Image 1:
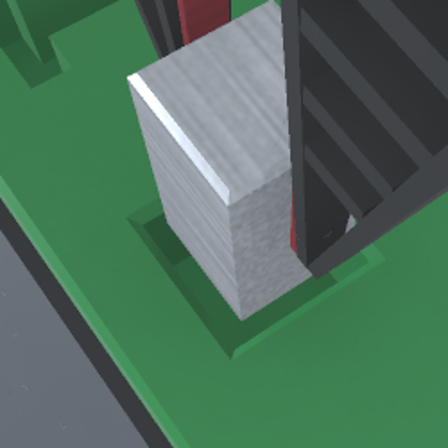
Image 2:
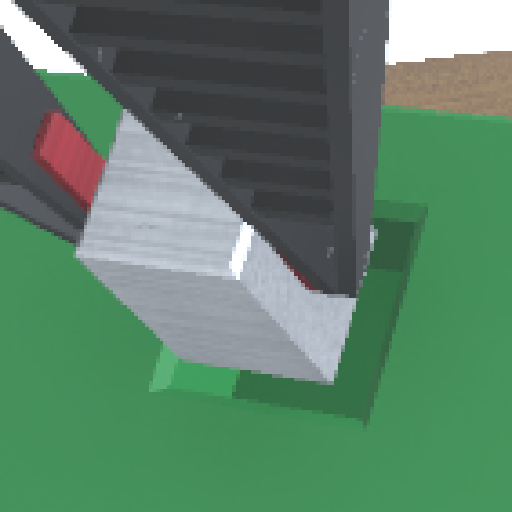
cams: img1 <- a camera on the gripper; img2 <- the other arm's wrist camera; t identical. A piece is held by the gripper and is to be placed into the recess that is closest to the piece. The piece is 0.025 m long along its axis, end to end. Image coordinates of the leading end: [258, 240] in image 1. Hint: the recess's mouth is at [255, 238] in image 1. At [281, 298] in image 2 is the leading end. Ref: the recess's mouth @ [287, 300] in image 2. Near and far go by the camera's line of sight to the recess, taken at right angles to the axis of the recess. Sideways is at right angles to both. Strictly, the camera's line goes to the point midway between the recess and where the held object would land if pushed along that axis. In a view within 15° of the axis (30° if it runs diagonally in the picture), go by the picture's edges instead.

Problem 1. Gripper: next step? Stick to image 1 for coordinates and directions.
It's lined up and straight, so slide it straight in.
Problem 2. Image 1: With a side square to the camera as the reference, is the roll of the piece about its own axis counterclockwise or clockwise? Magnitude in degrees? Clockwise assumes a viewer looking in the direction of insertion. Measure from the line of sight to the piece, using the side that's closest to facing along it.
counterclockwise, 33°
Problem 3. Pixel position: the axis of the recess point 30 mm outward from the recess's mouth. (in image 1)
[245, 39]
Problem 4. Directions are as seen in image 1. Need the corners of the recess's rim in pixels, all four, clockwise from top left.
[140, 219], [274, 140], [370, 256], [234, 345]
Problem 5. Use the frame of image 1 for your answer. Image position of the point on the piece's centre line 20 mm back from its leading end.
[252, 128]
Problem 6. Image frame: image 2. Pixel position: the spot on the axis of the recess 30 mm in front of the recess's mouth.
[159, 151]
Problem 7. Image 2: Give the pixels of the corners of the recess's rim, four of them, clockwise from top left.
[223, 193], [412, 216], [356, 414], [163, 382]
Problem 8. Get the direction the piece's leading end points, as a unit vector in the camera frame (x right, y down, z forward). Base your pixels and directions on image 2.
[0.33, 0.37, 0.87]
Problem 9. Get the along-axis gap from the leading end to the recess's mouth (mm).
0 mm
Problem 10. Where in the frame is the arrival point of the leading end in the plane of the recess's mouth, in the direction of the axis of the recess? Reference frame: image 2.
[282, 299]
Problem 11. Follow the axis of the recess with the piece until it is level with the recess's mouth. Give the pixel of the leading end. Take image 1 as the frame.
[258, 241]
